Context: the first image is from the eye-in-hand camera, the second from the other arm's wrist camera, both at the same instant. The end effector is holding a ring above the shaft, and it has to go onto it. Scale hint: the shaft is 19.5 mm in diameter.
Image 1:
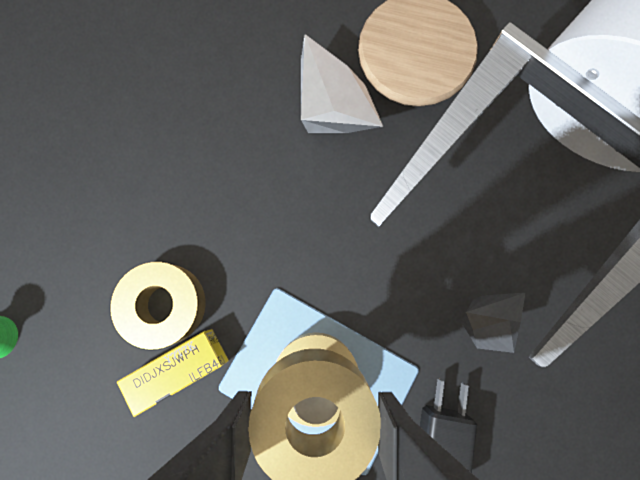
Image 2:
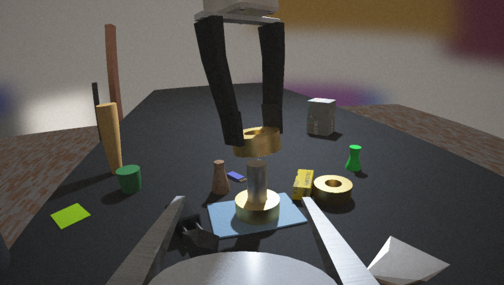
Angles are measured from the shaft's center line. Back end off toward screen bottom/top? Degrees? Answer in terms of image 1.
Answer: Toward screen bottom, 7°
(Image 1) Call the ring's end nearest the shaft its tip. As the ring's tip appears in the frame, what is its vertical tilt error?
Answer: Tip tilted up
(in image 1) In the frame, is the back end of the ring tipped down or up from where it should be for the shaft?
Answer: down
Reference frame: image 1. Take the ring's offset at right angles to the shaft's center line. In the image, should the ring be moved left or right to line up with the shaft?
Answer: Right
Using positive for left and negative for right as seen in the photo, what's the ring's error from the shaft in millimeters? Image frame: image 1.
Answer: +0.9 mm
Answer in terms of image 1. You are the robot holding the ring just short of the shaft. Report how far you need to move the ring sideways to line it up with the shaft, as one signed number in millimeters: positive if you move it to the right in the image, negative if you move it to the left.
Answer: +0.9 mm
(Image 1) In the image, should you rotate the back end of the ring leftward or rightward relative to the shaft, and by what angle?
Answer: Leftward, 2°
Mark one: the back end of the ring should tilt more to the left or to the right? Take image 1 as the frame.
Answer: left
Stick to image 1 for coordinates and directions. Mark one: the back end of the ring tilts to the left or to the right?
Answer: right
